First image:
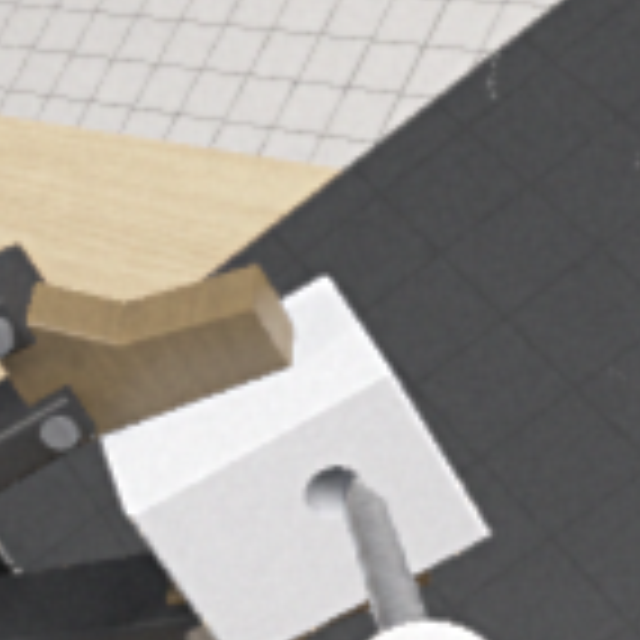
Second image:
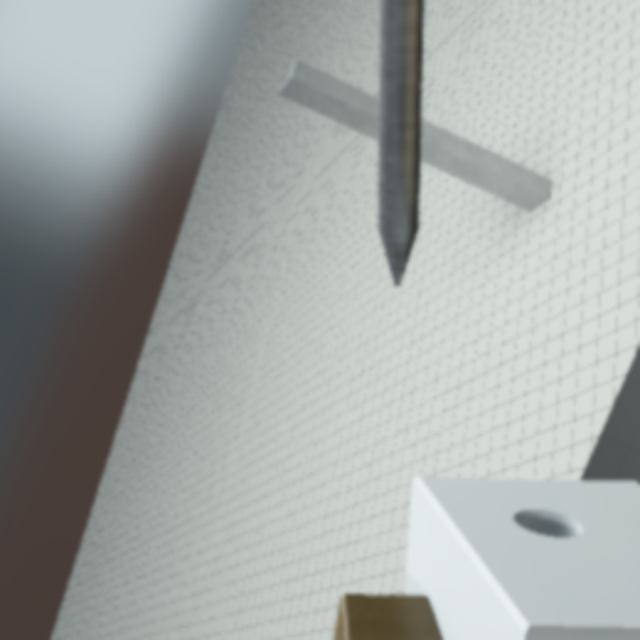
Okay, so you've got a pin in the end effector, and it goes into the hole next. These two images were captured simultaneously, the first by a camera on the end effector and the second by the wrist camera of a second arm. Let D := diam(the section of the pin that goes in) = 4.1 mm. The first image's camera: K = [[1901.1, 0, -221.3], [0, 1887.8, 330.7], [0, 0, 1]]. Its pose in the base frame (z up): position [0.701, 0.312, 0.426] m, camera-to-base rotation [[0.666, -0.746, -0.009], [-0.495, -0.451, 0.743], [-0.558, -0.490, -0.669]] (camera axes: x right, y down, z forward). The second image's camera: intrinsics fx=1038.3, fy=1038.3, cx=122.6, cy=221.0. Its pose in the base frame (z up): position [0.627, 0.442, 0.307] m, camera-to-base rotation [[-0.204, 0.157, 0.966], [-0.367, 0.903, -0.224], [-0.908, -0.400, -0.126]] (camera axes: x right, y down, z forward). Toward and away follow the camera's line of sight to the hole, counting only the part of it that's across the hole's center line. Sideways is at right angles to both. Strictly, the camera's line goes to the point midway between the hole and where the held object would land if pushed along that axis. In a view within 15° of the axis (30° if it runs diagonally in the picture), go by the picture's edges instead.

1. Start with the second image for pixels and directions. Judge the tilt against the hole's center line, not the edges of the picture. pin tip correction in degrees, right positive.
-2
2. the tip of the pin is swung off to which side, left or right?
right
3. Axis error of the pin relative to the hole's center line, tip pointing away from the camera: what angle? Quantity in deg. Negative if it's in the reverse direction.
7
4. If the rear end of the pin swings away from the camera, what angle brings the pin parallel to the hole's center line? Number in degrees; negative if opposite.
7
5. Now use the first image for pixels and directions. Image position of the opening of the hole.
(333, 491)
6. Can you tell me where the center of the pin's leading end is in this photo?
(355, 479)
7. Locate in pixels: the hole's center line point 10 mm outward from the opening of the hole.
(359, 539)
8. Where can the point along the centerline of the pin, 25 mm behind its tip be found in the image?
(402, 623)
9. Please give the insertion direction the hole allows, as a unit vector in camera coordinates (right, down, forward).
[-0.01, -0.43, 0.90]
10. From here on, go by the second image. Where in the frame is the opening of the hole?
(547, 523)
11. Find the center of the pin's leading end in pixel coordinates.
(397, 286)
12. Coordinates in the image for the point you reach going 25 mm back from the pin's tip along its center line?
(401, 39)
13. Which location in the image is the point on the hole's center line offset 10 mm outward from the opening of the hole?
(556, 430)
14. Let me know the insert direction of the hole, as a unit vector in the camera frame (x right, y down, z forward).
[-0.03, 0.99, 0.15]
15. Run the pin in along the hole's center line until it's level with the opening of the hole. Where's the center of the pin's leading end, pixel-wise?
(381, 505)
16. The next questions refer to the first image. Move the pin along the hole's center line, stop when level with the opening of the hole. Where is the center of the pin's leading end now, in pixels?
(292, 369)
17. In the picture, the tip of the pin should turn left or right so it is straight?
left
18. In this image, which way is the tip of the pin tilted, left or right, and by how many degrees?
Right, 6 degrees
